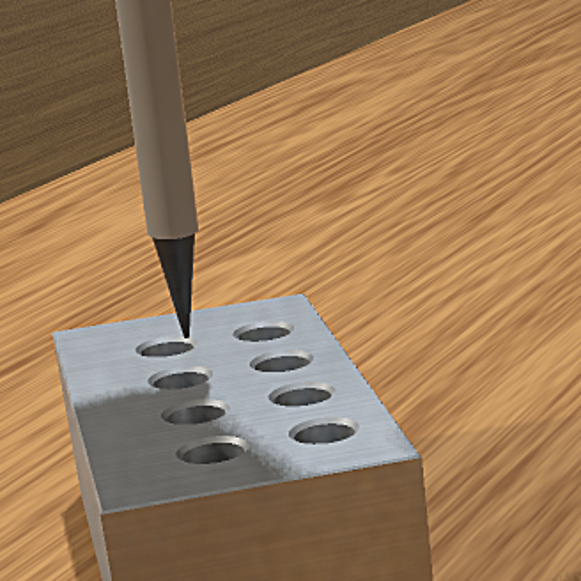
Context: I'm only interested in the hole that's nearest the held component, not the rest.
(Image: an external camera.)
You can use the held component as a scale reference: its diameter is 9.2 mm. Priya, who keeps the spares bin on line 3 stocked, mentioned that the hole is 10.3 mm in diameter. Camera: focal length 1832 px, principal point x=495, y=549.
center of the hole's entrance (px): x=180, y=377
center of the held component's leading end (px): x=186, y=337
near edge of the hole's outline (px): x=181, y=386
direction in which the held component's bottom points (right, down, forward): [0.04, 0.87, 0.49]
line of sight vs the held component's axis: 68 degrees
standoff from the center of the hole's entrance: 6.6 mm
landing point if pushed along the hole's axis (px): x=191, y=371
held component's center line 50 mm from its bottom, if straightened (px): x=146, y=61

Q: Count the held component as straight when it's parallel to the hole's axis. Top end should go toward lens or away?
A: away

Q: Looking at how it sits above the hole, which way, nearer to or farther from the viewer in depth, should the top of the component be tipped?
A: Away from the viewer

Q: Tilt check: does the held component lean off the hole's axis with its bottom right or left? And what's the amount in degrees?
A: left, 1 degree
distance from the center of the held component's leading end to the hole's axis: 3.5 mm
